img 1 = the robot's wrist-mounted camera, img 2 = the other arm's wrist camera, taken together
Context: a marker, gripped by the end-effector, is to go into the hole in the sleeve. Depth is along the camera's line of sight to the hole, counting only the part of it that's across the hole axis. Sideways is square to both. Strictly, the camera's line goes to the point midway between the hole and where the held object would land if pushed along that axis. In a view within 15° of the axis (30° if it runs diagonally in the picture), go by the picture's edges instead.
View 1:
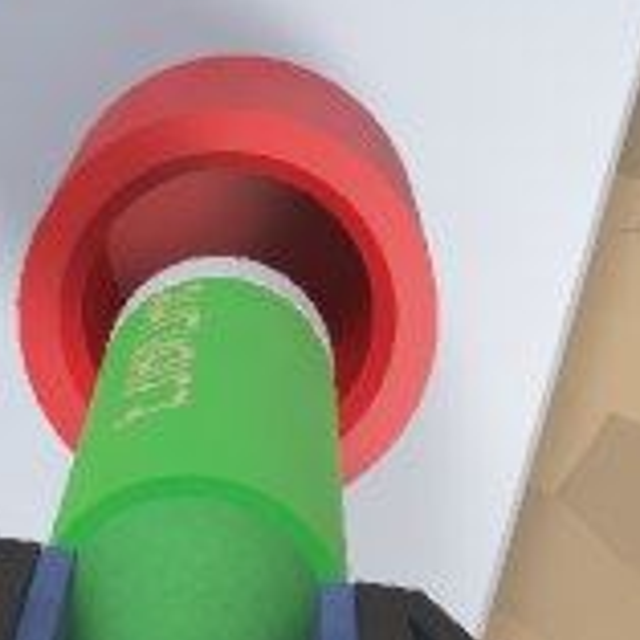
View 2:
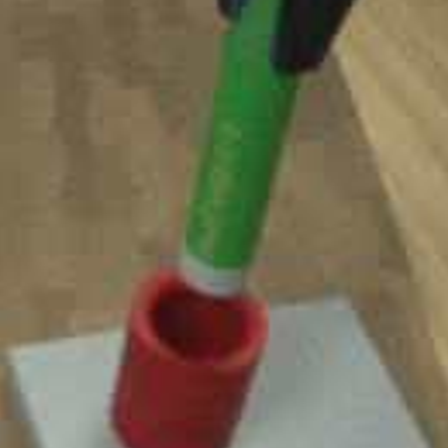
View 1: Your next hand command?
It's lined up and straight, so slide it straight in.
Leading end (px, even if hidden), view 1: (220, 364)
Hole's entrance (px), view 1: (226, 317)
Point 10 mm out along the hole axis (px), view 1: (223, 342)
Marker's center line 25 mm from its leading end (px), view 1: (211, 442)
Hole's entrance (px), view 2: (200, 317)
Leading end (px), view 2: (213, 272)
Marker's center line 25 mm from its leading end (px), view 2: (232, 195)
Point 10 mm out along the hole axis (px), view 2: (207, 290)
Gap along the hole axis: 16.3 mm
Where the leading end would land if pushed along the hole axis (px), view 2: (201, 317)
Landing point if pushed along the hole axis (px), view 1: (225, 322)

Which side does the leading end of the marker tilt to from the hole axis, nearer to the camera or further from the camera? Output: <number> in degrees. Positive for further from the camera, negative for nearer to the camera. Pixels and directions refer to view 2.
0
